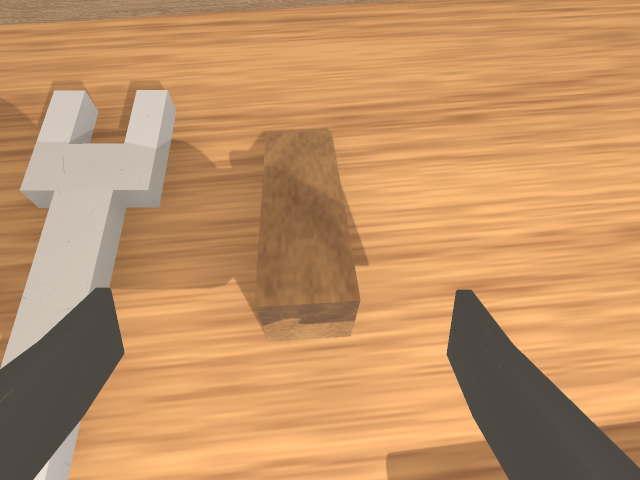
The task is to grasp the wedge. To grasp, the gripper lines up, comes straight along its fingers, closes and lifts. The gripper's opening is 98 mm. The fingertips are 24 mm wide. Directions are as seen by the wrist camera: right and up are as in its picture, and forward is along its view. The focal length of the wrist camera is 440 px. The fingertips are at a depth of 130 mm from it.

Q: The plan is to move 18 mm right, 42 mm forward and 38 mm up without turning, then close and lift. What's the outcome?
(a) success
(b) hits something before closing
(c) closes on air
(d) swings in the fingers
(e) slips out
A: a
